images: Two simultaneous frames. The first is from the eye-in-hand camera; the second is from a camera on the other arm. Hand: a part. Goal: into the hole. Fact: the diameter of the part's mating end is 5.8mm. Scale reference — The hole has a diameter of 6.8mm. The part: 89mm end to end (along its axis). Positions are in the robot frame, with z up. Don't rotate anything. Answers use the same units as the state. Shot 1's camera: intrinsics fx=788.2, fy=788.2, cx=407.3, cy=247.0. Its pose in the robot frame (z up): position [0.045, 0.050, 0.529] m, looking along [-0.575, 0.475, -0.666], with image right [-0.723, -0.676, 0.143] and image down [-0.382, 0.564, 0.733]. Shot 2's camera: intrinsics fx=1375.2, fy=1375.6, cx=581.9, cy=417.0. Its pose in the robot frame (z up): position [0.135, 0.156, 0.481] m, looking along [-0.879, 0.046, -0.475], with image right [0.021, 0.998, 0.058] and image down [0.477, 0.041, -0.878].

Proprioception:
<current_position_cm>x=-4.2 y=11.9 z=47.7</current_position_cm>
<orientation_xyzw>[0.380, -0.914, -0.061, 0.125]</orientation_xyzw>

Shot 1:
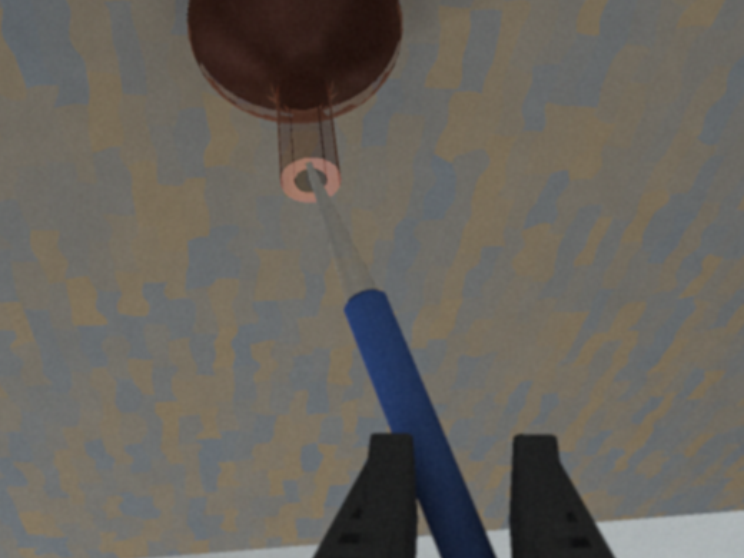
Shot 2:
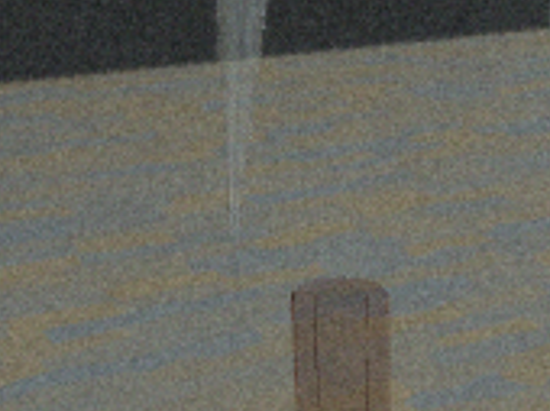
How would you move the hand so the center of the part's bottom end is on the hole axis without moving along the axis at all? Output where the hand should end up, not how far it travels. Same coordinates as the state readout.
x=-5.2 y=13.0 z=47.7
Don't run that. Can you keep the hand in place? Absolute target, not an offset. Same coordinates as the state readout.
x=-4.2 y=11.9 z=47.7
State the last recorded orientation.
[0.380, -0.914, -0.061, 0.125]
